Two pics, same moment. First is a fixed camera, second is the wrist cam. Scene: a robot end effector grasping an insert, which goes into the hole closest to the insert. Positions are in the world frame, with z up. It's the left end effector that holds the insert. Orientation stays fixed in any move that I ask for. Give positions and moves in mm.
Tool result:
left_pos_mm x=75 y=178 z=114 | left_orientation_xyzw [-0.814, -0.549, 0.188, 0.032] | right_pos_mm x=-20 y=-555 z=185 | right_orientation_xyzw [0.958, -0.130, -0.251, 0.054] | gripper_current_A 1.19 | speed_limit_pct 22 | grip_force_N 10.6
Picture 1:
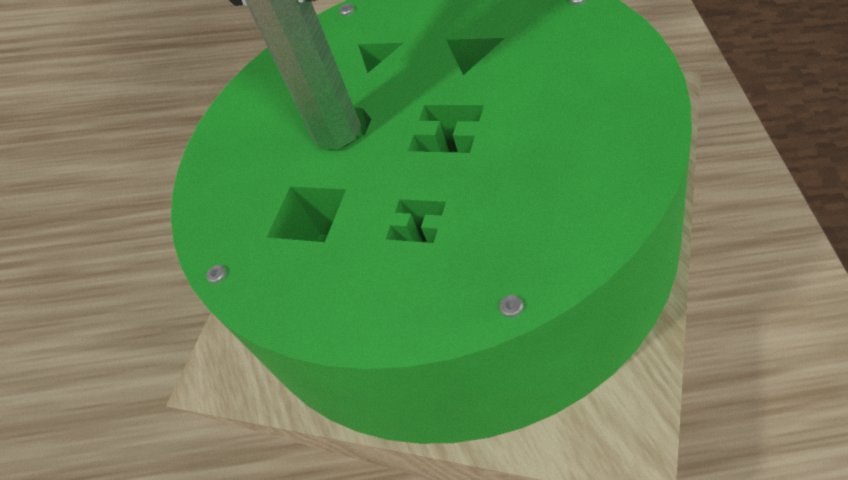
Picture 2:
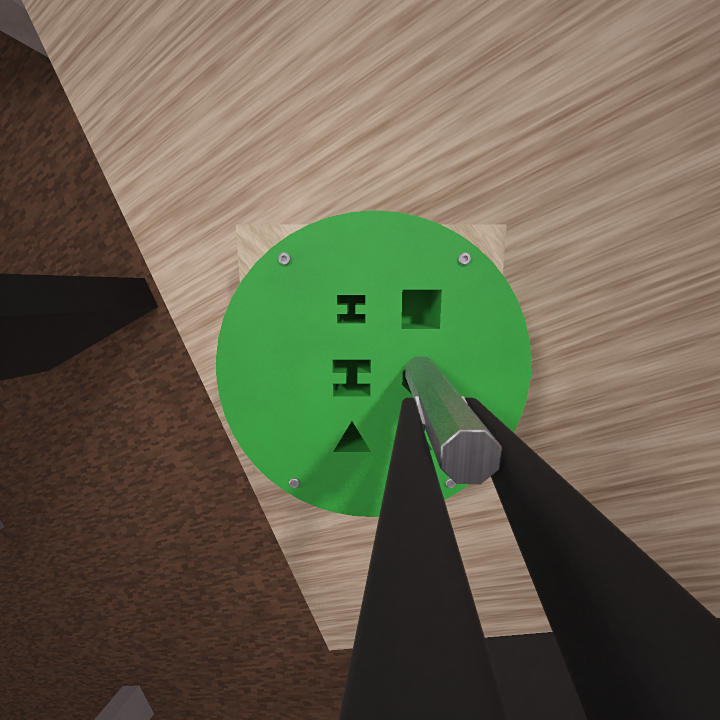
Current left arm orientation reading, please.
[-0.814, -0.549, 0.188, 0.032]
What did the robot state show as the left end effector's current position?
x=75 y=178 z=114
